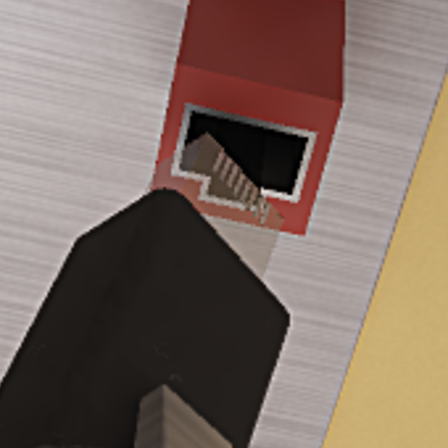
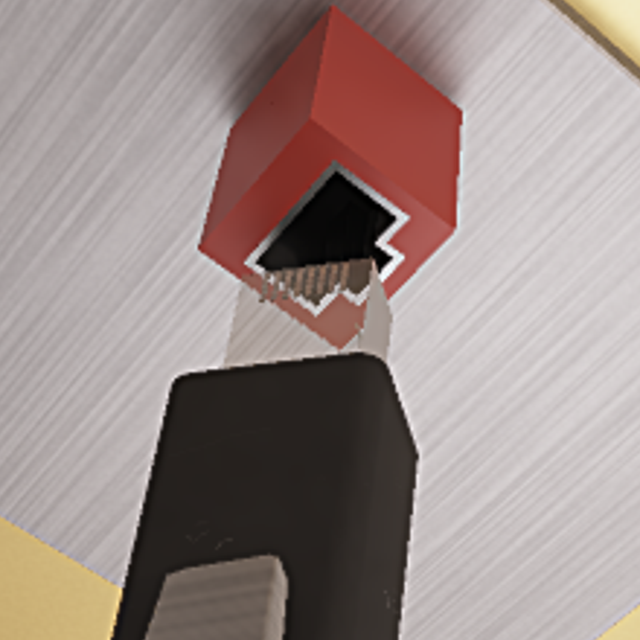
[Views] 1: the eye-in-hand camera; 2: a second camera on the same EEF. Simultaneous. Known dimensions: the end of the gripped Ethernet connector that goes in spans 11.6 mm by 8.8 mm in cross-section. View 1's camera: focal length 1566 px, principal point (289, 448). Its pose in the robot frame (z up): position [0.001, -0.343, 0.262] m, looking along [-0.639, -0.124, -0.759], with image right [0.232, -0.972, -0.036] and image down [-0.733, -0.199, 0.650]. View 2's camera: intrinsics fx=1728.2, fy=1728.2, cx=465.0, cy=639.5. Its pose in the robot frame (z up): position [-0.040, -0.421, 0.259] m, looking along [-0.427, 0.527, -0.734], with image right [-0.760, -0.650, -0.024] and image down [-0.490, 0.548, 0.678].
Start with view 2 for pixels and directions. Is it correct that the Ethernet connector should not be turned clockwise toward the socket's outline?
Yes

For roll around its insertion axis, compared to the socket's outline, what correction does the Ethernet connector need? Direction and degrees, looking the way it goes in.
Counterclockwise 37°

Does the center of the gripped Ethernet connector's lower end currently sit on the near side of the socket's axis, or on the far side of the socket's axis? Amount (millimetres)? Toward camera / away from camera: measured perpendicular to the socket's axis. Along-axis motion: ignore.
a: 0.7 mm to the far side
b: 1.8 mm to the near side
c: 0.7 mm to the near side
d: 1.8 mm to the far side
d

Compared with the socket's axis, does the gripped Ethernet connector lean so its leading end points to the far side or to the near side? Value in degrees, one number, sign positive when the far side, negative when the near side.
-10

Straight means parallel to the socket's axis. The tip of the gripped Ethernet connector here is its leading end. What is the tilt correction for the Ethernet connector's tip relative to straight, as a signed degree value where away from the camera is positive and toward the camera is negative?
+10°
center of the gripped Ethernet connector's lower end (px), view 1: (222, 190)
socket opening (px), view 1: (243, 153)
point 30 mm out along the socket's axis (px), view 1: (222, 331)
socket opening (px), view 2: (325, 240)
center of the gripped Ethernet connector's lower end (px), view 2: (318, 294)
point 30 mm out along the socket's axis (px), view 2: (292, 442)
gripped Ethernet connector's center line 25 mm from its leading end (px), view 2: (281, 511)
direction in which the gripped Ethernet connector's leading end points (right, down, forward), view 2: [0.06, -0.79, 0.61]
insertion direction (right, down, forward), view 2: [0.02, -0.68, 0.73]
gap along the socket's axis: 6.0 mm
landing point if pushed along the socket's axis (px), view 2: (324, 258)
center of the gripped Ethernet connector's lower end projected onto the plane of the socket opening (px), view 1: (226, 158)
